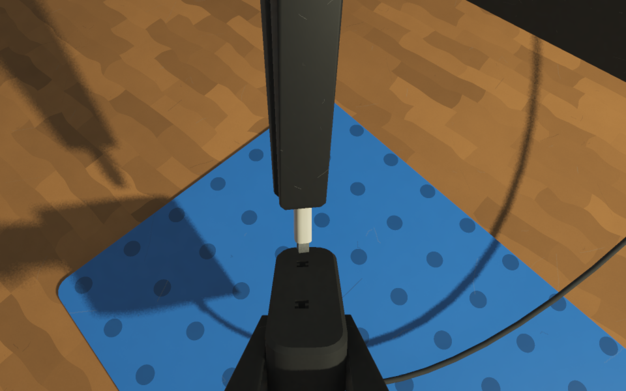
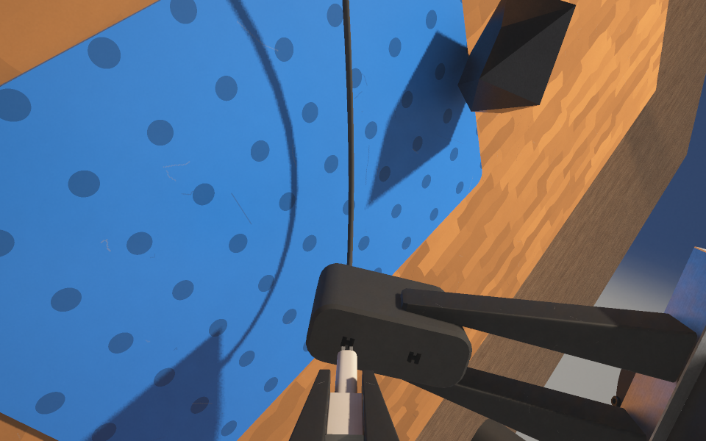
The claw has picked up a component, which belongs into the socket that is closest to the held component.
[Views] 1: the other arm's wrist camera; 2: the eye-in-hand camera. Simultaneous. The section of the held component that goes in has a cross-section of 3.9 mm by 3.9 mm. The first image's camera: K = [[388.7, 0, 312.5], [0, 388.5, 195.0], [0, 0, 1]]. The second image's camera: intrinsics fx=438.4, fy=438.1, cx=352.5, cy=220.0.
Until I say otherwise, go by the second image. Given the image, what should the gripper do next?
Twist the component 13° clockwise, as seen from its rear end. Then slide it straight in.

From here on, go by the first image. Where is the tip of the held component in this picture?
(302, 250)

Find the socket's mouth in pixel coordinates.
(302, 263)

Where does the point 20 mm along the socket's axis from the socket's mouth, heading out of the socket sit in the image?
(302, 215)

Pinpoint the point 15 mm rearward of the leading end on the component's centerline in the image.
(302, 213)

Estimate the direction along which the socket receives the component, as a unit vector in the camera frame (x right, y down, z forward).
[0.00, 0.94, 0.35]

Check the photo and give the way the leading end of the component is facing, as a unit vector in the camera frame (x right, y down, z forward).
[0.00, 0.94, 0.34]

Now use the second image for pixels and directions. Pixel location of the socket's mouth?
(347, 343)

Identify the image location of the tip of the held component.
(347, 351)

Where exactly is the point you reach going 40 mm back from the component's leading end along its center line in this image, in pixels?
(344, 432)

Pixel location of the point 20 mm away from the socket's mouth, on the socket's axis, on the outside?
(346, 375)

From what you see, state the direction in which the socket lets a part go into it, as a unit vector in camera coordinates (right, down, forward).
[0.00, -0.24, 0.97]

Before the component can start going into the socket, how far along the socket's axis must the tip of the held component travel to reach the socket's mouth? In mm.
5.9 mm

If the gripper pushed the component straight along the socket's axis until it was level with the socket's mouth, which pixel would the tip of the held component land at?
(347, 342)

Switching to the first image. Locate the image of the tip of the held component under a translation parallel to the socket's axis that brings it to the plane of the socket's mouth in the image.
(302, 263)
